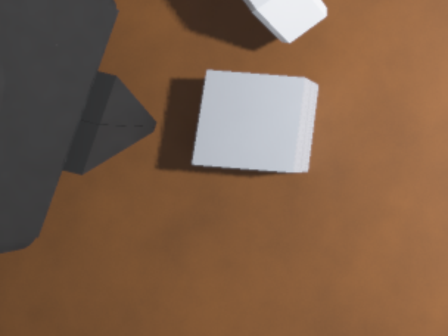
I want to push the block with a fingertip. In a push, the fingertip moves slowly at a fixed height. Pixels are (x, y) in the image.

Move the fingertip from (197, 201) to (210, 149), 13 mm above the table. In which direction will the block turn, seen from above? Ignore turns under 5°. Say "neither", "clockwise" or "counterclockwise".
clockwise
